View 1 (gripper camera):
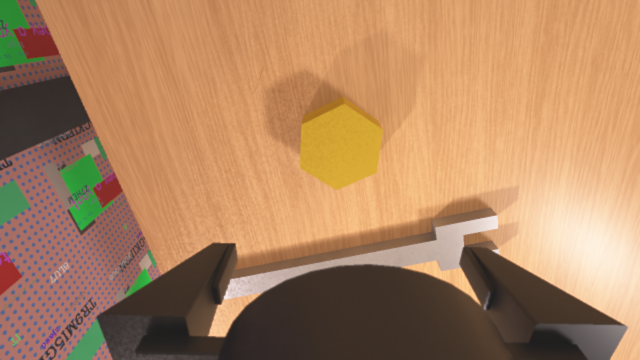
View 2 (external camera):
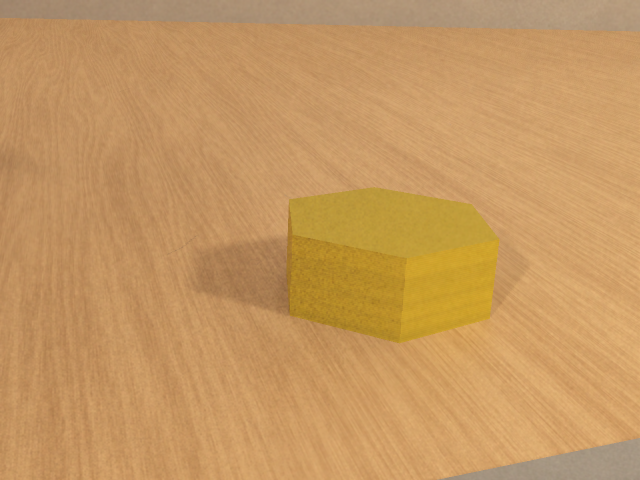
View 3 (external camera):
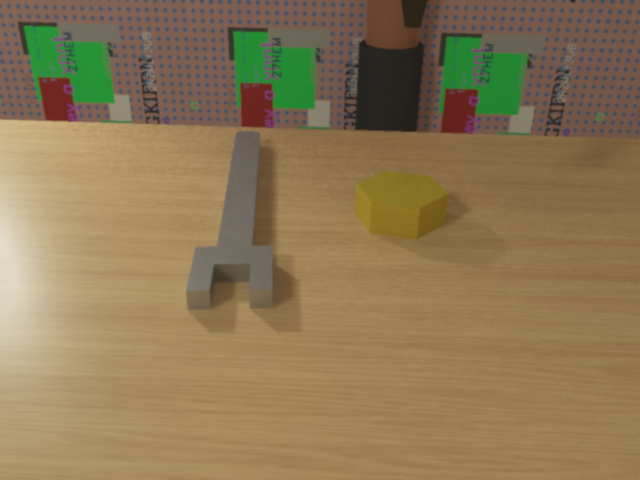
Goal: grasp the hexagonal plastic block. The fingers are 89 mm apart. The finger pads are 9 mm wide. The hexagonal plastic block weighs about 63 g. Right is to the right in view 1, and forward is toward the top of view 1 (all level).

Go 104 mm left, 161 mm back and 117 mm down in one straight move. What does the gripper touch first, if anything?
Nothing
